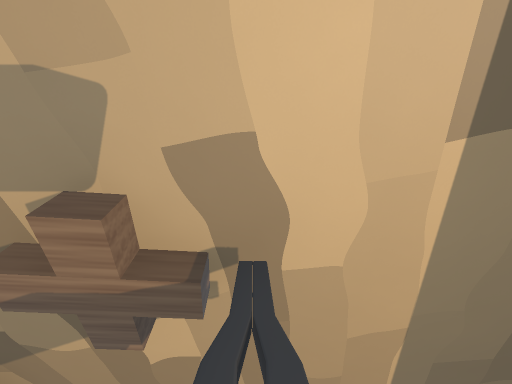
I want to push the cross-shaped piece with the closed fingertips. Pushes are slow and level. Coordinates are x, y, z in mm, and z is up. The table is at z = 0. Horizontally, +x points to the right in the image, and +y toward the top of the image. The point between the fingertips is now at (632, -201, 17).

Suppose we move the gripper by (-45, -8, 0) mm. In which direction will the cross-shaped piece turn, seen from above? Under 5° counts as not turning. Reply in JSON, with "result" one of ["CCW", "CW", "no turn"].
{"result": "no turn"}

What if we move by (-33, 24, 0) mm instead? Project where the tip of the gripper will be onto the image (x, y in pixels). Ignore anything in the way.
(178, 232)

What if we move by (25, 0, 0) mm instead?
(302, 270)

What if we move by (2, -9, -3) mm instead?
(257, 277)
